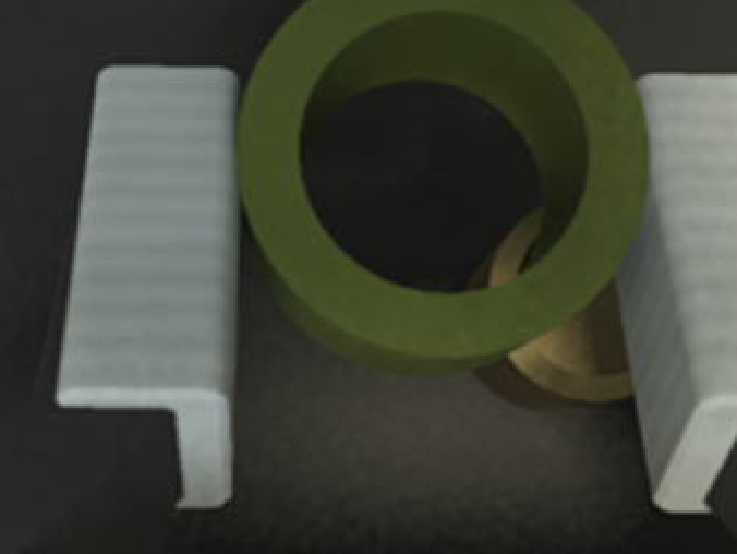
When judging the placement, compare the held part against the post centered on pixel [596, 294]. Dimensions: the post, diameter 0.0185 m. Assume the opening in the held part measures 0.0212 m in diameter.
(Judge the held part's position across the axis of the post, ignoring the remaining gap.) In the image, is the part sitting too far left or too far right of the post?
Left

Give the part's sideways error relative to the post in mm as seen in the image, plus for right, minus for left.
-16 mm

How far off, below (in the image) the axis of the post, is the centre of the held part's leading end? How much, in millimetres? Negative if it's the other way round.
-7

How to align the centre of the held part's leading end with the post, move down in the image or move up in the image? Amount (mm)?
Down, 7 mm
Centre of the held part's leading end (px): (419, 199)
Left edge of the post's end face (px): (514, 294)
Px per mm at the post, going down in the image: 11.3
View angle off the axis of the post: 14°

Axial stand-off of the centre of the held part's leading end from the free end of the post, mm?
Hard to tell when looking along the axis: about 2 to 15 mm. A side view would help.
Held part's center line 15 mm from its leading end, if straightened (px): (436, 160)
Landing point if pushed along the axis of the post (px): (414, 210)
